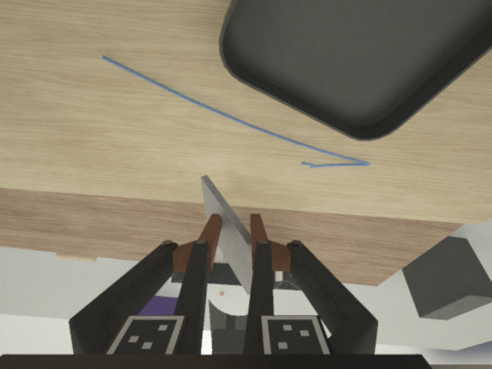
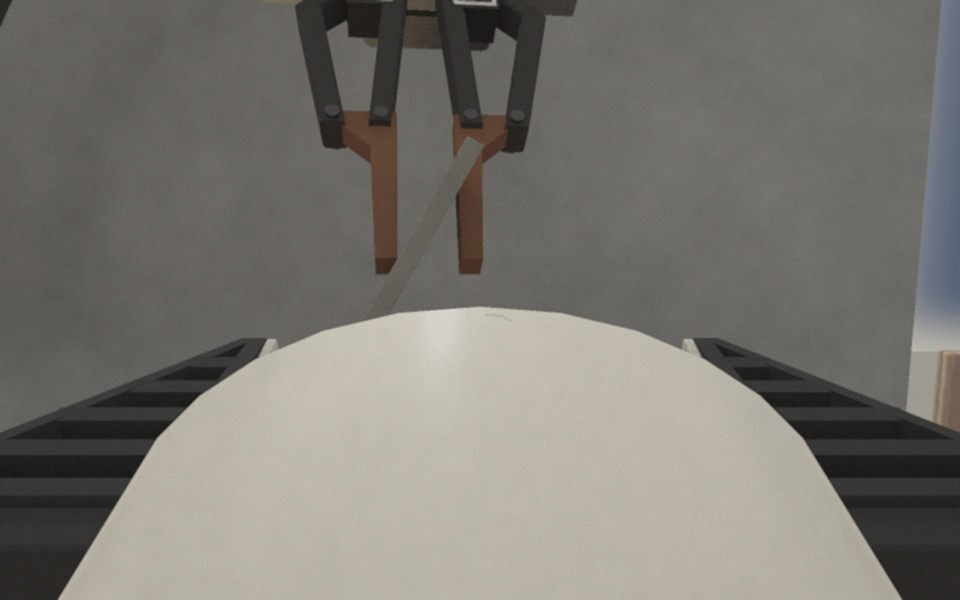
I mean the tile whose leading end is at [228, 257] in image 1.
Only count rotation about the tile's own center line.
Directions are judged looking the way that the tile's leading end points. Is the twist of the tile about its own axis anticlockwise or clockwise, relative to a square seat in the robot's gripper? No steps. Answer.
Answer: Anticlockwise
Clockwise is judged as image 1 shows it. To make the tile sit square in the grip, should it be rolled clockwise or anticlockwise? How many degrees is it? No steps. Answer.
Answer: 29° clockwise
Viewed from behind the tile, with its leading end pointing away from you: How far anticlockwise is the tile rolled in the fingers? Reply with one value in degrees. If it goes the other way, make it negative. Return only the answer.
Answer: +29
